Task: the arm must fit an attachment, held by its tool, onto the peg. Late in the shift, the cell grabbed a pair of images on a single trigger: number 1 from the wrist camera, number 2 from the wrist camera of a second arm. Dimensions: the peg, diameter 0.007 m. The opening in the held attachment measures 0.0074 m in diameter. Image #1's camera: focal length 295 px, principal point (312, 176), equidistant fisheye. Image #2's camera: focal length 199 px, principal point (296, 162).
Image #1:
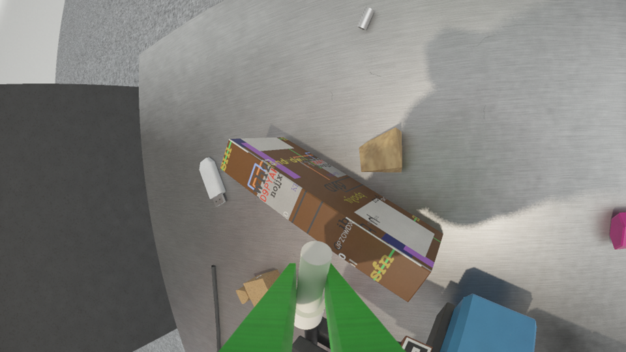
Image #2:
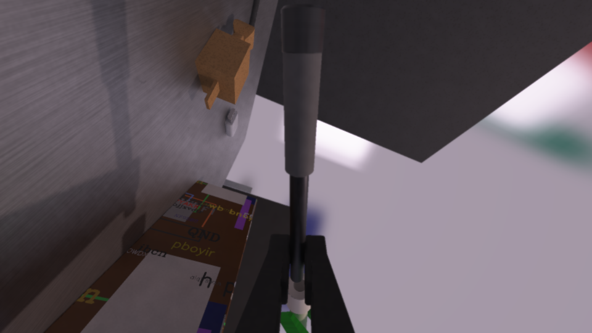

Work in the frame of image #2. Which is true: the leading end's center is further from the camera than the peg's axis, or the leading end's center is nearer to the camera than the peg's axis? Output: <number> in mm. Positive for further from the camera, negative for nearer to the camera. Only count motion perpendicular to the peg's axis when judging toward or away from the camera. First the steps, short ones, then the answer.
Image #2: leading end at (300, 285), peg at (296, 275)
Image #1: leading end at (305, 314), peg at (310, 325)
Let g be the gap along the axis, d the offset away from image #2's camera, and s the offset to the right in image #2
s ≈ 1.9 mm
In image #2 it looks 4.5 mm out along the axis: 0.49 g - 0.87 d + 0.01 s = 4.5
In image #1 it looks 5.2 mm out along the axis: 0.47 g + 0.47 d - 0.75 s = 5.2
Solving: g = 12.3 mm, d = 1.8 mm
So: 1.8
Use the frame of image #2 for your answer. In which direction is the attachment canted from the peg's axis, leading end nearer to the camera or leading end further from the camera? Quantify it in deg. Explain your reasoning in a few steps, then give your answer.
Leading end at (300, 285)
30 mm back along its center line: (298, 317)
If it were straight, that would be at (298, 310)
The difference has a component of 6.5 px nearer to the camera
At about 1.86 px/mm, that's 6.5 / 1.86 = 3.5 mm
Its tail end leans asin(3.5 / 30) = 7° that way, so its leading end points further from the camera
So: further, 7°
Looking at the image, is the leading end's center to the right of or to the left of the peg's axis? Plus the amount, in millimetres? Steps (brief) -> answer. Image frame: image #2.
Leading end at (300, 285), peg at (296, 275)
Gap along the axis ≈ 12.3 mm
Pushed straight on, it lands at (300, 272)
Its miss has a component of 3.6 px to the right
Scale that way ≈ 1.92 px/mm
Offset = 3.6 / 1.92 = 1.9 mm
So: right, 1.9 mm
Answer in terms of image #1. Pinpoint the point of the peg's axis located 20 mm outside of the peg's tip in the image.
(310, 305)
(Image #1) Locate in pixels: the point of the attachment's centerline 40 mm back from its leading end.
(314, 266)
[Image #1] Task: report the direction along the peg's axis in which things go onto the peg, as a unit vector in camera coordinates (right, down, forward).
[0.00, 0.84, 0.55]
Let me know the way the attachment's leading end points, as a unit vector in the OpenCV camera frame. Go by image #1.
[-0.10, 0.80, 0.59]
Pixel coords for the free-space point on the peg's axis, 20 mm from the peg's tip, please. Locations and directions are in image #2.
(296, 295)
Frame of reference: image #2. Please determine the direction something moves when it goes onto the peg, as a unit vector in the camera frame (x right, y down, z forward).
[0.01, -0.86, -0.51]
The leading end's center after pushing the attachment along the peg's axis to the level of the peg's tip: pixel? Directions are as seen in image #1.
(305, 326)
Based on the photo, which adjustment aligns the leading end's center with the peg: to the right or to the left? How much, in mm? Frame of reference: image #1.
right, 2.6 mm
